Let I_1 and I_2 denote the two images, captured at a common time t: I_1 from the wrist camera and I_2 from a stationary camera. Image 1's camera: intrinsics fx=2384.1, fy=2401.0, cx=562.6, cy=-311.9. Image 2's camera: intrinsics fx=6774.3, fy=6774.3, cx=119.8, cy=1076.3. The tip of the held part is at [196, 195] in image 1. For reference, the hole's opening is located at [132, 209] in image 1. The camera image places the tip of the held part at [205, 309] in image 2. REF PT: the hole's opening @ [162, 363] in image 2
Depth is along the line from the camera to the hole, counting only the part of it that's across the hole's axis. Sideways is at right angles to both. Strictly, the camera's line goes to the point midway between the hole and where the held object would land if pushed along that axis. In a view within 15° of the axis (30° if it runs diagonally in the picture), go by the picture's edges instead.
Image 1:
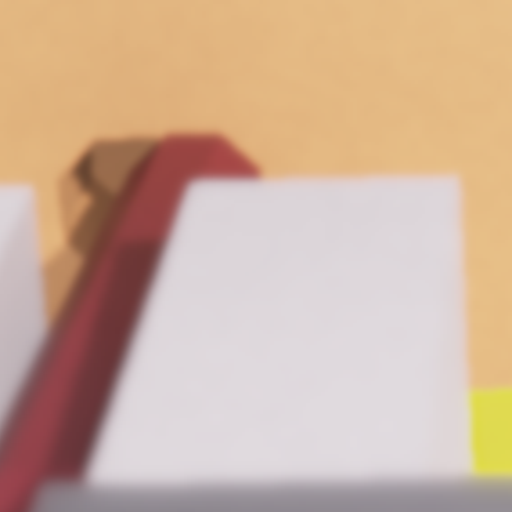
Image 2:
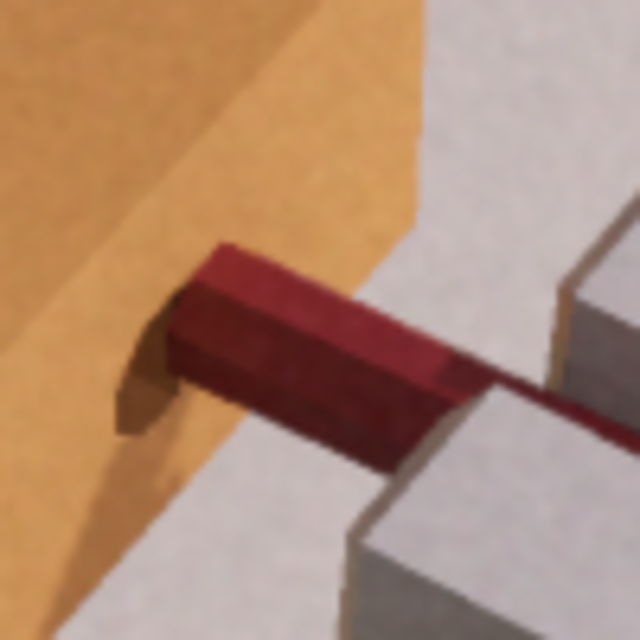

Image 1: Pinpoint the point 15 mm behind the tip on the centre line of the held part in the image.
[137, 333]

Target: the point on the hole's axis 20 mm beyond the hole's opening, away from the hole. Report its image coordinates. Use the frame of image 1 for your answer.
[43, 411]

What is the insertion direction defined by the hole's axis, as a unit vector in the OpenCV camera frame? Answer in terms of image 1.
[0.01, -0.21, 0.98]

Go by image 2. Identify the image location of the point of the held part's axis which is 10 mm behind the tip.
[388, 396]

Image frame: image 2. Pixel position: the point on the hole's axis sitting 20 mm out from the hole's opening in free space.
[534, 540]

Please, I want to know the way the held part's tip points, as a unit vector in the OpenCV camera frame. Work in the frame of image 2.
[-0.83, -0.44, 0.35]

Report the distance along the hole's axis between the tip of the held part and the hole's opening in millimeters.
0.2 mm

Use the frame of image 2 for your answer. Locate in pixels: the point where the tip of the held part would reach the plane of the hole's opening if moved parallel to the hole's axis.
[201, 307]

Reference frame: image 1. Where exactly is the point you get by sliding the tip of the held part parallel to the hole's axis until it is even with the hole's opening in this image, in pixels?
[197, 193]

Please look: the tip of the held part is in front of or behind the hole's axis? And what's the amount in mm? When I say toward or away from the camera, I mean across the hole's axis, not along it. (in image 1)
2.1 mm in front

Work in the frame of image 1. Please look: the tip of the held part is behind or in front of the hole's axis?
In front

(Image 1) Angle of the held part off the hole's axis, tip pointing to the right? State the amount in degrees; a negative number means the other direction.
1

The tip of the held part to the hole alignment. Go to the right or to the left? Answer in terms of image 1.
Left

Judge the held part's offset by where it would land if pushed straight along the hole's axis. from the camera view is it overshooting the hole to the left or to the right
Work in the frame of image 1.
to the right
